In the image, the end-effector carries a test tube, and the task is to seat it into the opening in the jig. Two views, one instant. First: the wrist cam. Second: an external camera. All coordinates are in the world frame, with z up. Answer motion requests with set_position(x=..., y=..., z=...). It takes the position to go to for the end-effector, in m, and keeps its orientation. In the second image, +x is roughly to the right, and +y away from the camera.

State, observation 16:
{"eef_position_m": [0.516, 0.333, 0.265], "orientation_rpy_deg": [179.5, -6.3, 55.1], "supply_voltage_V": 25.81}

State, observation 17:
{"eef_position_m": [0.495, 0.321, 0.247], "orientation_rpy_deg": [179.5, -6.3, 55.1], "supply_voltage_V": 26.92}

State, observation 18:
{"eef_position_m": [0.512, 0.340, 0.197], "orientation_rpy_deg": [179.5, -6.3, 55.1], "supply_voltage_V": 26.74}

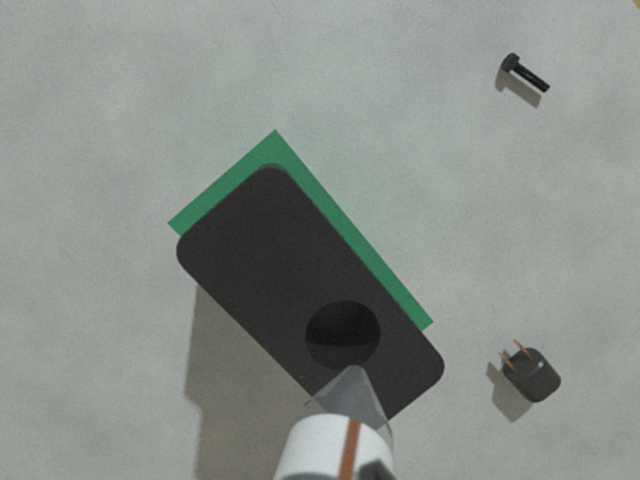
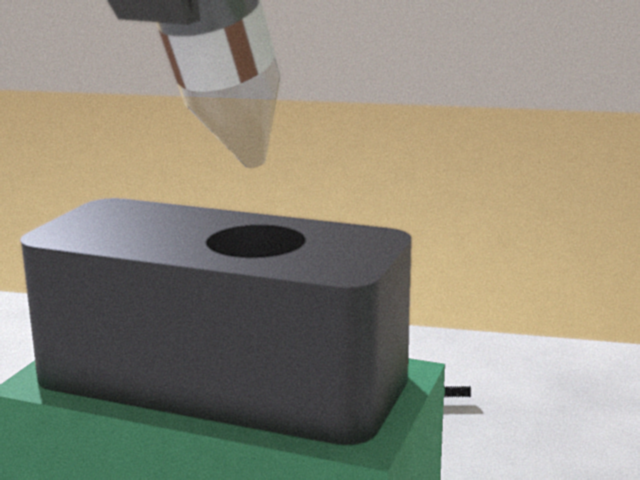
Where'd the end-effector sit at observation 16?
[0.516, 0.333, 0.265]
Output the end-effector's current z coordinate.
0.197 m
